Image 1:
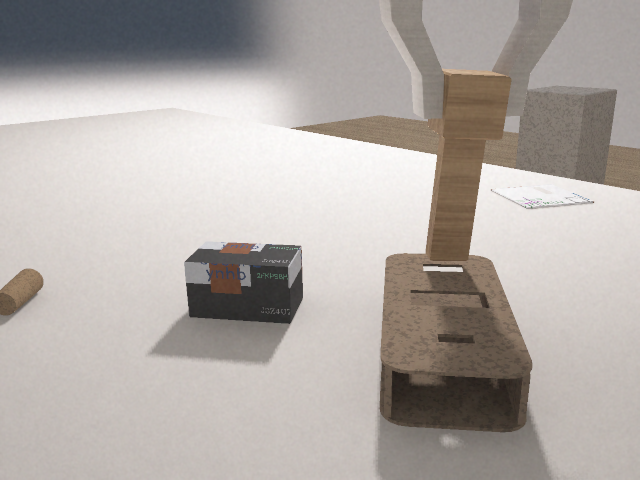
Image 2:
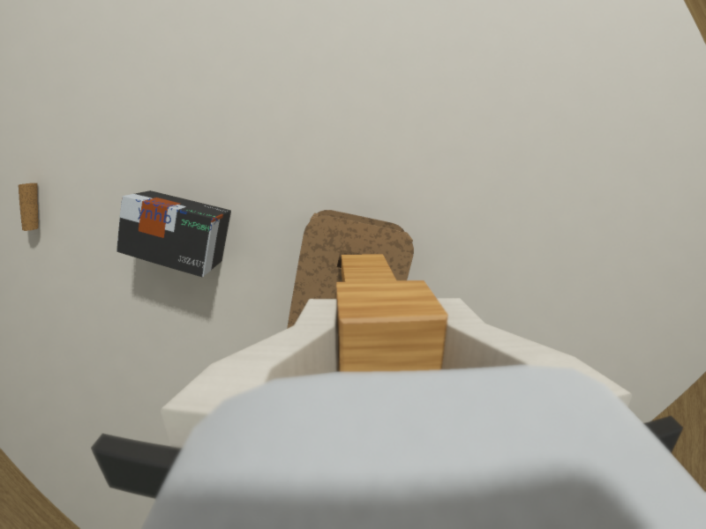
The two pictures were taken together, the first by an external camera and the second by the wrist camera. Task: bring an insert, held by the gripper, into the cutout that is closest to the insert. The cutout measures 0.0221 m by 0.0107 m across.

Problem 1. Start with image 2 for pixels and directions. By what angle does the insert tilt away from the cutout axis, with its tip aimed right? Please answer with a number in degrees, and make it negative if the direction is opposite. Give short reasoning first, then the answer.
Tip at (362, 263)
50 mm back along its center line: (372, 298)
If it were straight, that would be at (364, 295)
The difference has a component of 7.9 px right
At about 2.45 px/mm, that's 7.9 / 2.45 = 3.2 mm
Its tail end leans asin(3.2 / 50) = 4° that way, so its tip points left
=> -4
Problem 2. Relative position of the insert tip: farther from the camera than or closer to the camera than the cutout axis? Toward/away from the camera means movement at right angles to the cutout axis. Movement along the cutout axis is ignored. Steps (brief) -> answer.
Image 2: tip at (362, 263), cutout at (358, 262)
Image 1: tip at (446, 258), cutout at (443, 267)
Let g be the gap along the axis, d the offset away from image 2's camera, and s the offset to the right in image 2
s ≈ 2.0 mm
In image 2 it looks 0.3 mm out along the axis: 0.26 g + 0.96 d - 0.02 s = 0.3
In image 1 it looks 5.5 mm out along the axis: 0.93 g - 0.35 d + 0.13 s = 5.5
Solving: g = 5.2 mm, d = -1.1 mm
=> Closer
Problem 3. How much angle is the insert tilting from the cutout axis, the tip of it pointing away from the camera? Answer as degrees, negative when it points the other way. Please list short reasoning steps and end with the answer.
Tip at (362, 263)
50 mm back along its center line: (372, 298)
If it were straight, that would be at (364, 295)
The difference has a component of 4.0 px farther from the camera
At about 2.29 px/mm, that's 4.0 / 2.29 = 1.7 mm
Its tail end leans asin(1.7 / 50) = 2° that way, so its tip points closer to the camera
=> -2
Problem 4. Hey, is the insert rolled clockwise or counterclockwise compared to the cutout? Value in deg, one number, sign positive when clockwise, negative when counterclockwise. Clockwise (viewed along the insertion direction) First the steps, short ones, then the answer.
Across its tip, its midline runs from (343, 263) to (380, 262)
Matched to the cutout, that would run from (344, 259) to (379, 266)
So it's rolled about 12° counterclockwise
=> -12
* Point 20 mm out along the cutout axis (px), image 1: (444, 234)
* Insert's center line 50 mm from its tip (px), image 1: (457, 171)
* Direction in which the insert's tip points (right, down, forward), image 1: [-0.05, 0.93, 0.35]
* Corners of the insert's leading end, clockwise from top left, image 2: (343, 256), (380, 255), (379, 269), (343, 270)
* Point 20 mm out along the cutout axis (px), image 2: (358, 273)
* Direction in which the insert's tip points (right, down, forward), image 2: [-0.07, -0.29, 0.95]
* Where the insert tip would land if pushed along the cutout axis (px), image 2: (361, 260)
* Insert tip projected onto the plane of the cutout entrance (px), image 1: (445, 266)
